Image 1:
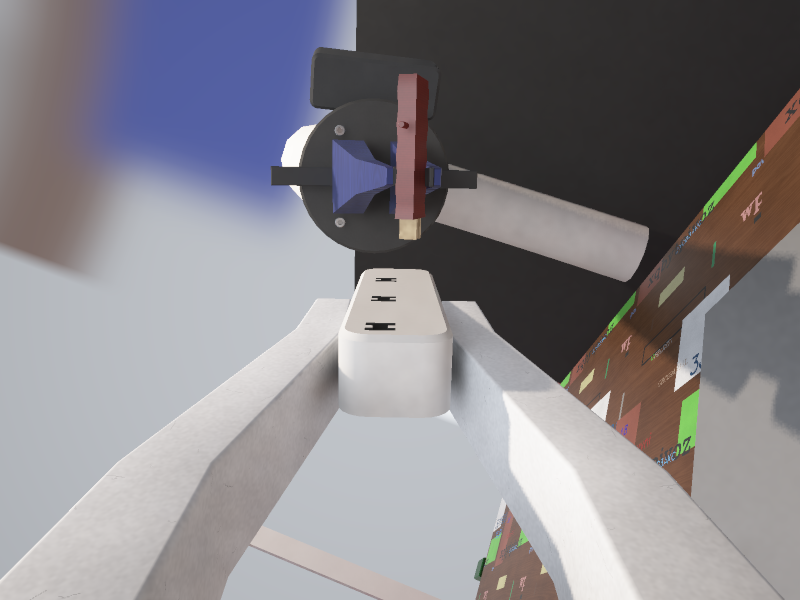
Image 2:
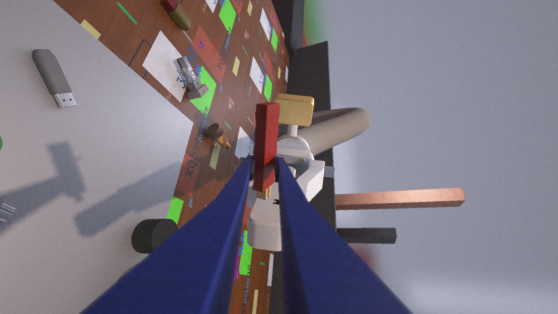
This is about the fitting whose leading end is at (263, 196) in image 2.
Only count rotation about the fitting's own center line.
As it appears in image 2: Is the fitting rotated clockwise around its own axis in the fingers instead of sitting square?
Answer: Yes

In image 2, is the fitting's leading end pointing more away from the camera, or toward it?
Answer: Away
